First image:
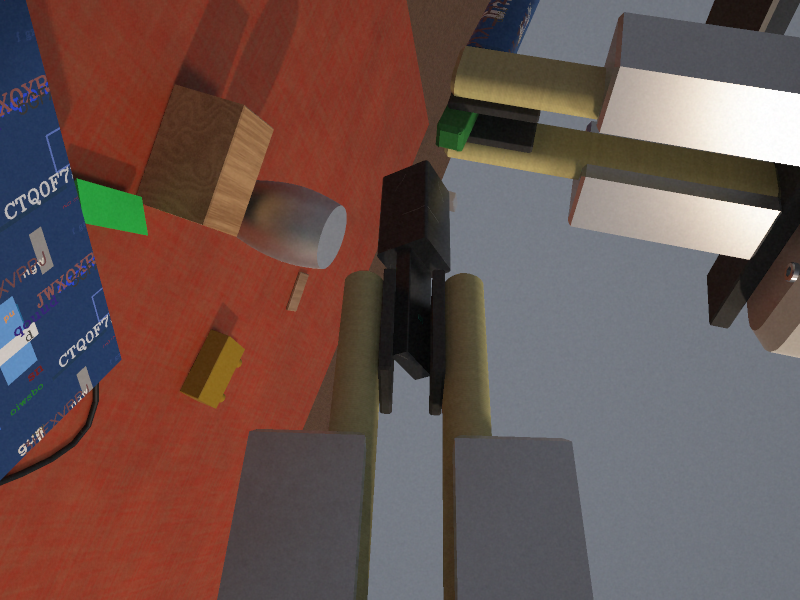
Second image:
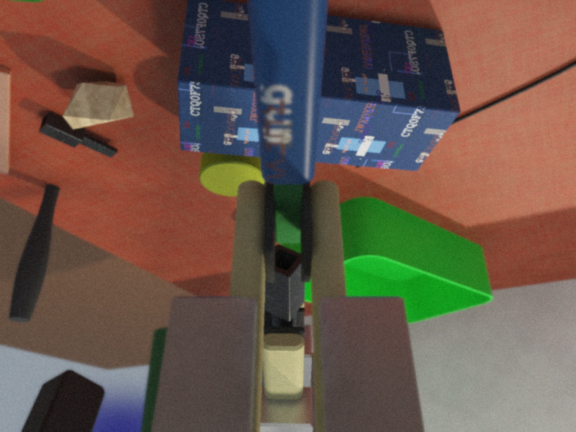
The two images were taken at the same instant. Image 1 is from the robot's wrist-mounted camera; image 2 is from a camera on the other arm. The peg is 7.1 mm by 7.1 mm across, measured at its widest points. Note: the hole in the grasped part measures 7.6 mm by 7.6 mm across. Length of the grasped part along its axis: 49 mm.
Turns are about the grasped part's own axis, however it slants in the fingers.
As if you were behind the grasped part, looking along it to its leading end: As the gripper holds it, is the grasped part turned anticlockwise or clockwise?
anticlockwise
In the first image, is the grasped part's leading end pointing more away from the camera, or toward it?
away
